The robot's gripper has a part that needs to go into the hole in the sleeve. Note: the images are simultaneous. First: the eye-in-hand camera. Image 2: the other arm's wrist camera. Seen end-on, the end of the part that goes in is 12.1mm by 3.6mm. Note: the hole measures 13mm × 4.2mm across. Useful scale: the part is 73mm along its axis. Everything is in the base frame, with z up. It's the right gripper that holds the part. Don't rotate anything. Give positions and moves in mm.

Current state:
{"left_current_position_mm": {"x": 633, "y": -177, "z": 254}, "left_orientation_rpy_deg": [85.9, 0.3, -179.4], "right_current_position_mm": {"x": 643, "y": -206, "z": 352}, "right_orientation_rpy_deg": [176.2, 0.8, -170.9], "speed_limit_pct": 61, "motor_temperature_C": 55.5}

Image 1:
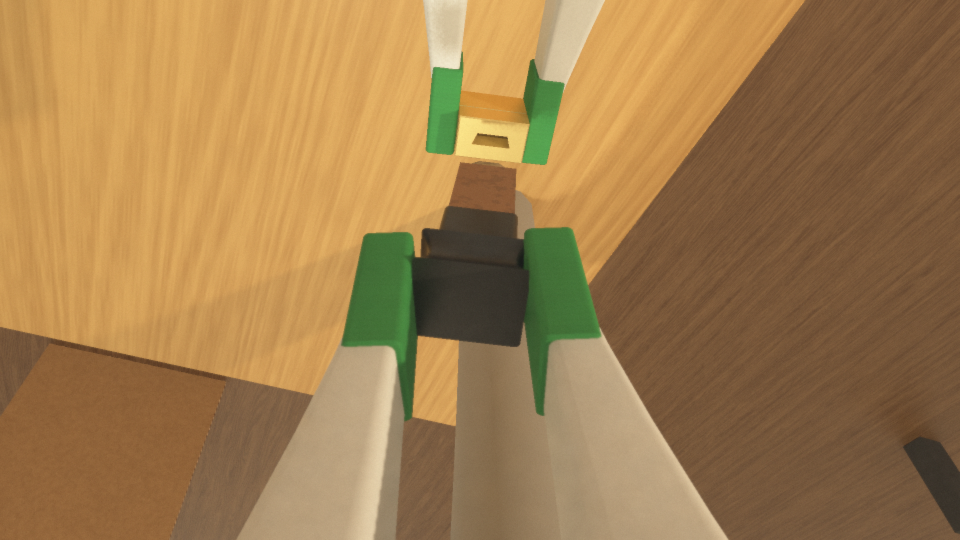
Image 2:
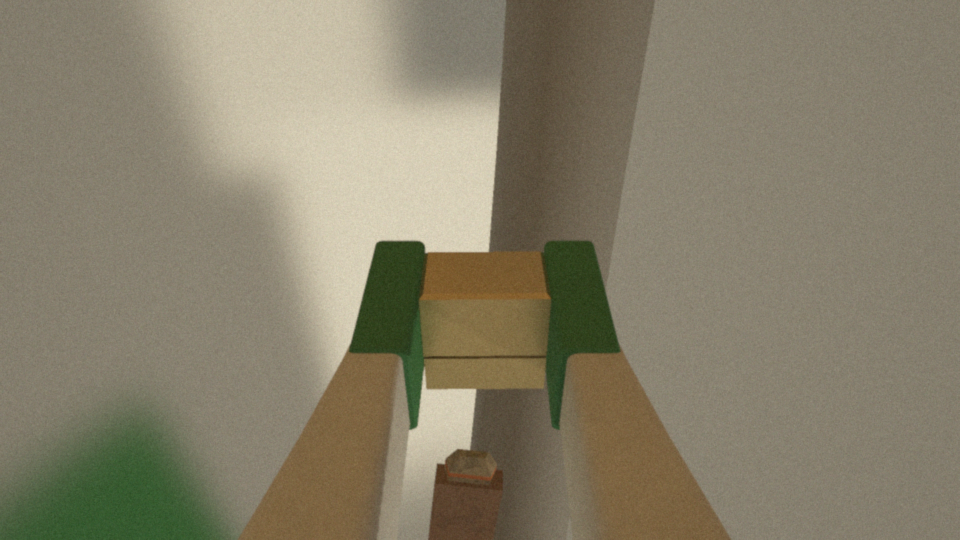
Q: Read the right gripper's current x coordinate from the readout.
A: 643
